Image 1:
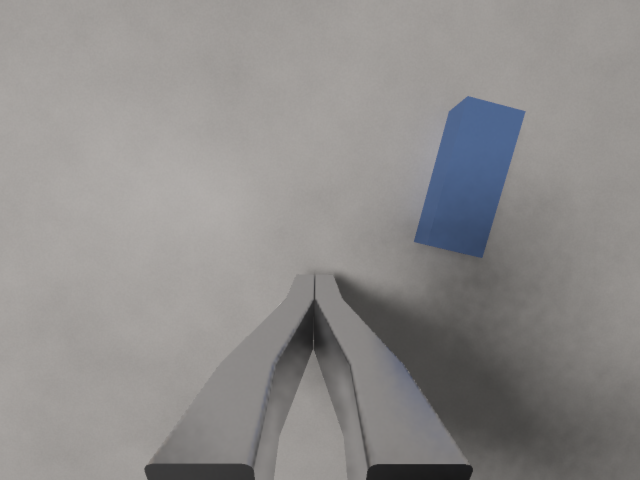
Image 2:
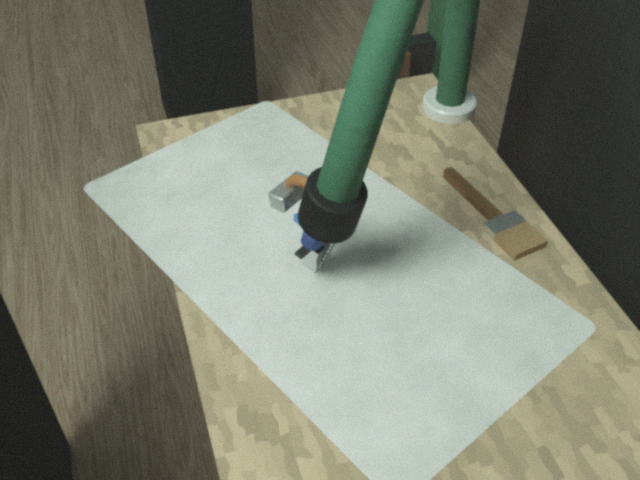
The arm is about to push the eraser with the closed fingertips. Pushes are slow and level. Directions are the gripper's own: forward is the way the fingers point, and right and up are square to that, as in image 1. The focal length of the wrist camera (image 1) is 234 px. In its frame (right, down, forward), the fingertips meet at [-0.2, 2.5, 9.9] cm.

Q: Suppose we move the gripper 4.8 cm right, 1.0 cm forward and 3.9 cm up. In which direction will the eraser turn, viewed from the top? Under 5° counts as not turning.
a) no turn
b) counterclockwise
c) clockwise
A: b

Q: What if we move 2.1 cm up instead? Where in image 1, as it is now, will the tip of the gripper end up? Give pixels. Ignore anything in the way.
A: [315, 251]

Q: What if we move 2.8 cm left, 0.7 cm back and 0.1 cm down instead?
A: [242, 310]

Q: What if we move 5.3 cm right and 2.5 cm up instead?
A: [451, 247]

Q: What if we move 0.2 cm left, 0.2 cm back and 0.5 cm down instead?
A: [309, 312]
